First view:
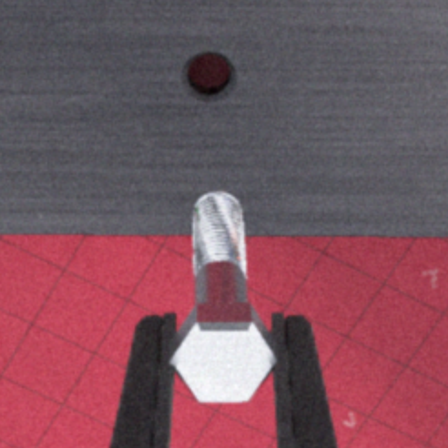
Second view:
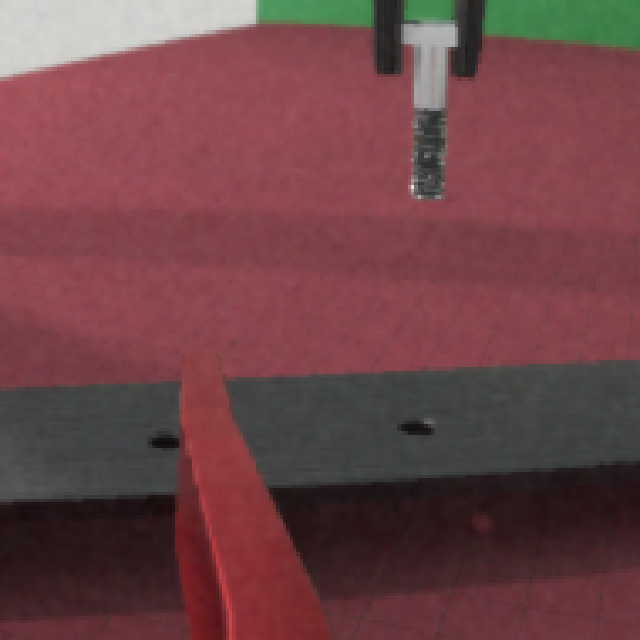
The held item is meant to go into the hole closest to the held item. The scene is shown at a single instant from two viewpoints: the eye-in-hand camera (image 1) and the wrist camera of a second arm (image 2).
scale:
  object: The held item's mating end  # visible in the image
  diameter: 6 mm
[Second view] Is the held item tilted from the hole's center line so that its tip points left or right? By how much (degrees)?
1° right
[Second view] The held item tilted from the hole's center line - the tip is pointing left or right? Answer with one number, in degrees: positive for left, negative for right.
-1
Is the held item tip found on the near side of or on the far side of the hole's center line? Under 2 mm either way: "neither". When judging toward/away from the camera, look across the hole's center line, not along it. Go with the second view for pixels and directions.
neither
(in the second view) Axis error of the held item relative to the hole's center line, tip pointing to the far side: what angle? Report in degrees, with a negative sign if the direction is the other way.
0
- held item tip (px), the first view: [217, 212]
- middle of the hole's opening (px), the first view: [208, 77]
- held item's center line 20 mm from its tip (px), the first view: [221, 303]
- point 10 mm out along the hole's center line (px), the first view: [208, 102]
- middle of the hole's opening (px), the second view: [416, 425]
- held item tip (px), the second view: [427, 197]
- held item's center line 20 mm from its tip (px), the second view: [431, 84]
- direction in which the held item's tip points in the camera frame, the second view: [0.01, 0.93, 0.36]
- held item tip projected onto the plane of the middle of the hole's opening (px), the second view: [411, 425]
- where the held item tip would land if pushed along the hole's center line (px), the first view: [215, 77]
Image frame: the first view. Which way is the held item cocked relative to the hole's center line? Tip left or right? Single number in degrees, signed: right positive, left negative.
-1
